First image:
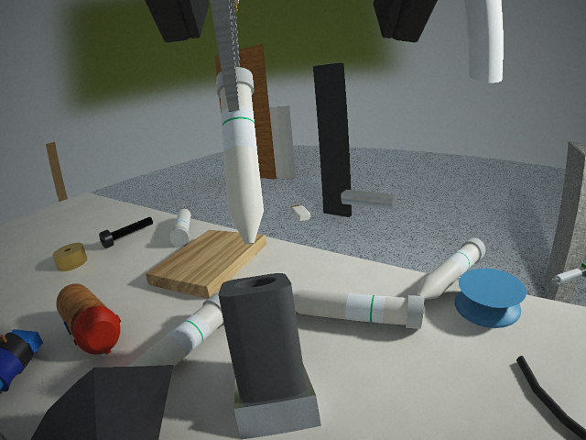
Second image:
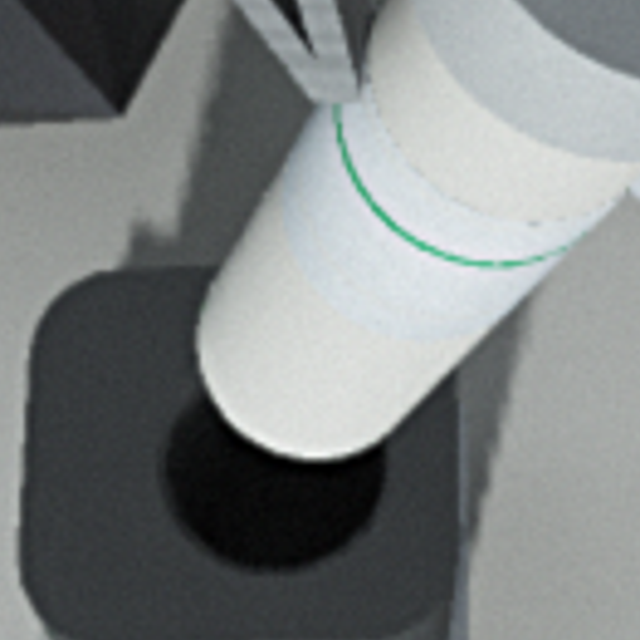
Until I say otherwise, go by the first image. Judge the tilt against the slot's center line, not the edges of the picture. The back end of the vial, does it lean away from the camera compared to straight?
Yes

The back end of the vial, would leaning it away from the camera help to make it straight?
No

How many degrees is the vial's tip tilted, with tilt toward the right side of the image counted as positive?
-2°

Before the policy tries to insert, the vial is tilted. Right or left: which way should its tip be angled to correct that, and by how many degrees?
Right, 2 degrees
